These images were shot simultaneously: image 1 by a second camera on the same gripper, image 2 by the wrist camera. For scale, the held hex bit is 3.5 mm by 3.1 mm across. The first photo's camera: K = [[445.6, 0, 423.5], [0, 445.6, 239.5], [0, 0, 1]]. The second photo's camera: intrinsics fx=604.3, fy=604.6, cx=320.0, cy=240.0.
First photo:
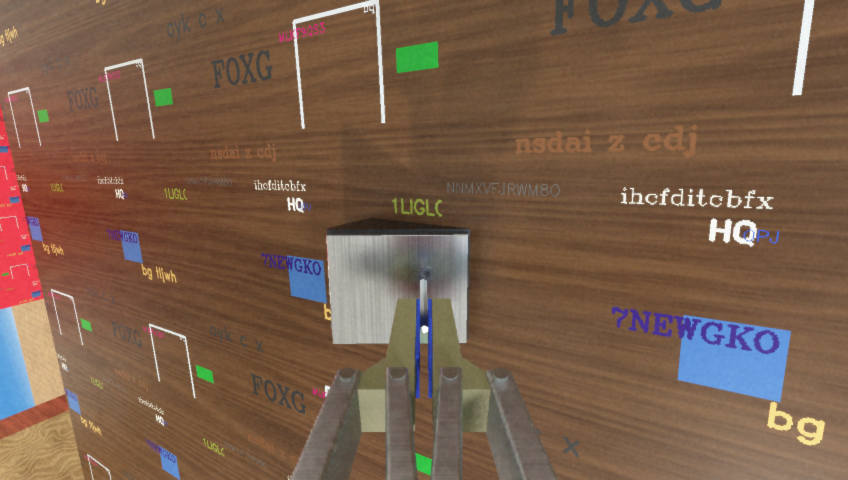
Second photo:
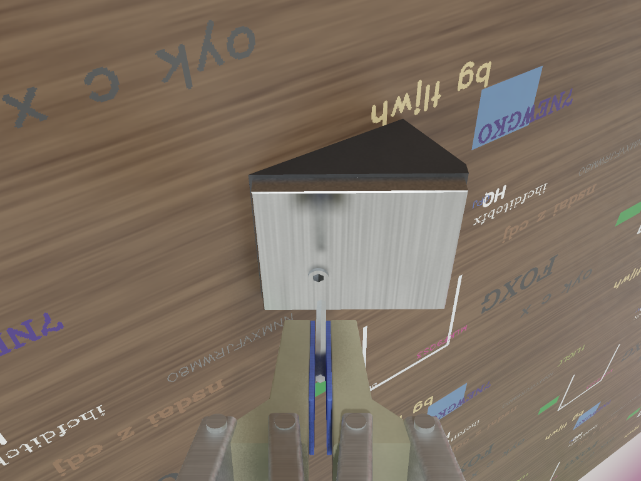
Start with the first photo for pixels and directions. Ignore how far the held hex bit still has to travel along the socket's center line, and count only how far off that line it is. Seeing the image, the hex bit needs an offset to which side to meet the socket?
The right
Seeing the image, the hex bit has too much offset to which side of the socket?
The left
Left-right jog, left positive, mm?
-1.0 mm
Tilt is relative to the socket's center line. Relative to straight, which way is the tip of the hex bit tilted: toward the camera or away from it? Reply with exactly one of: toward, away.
toward
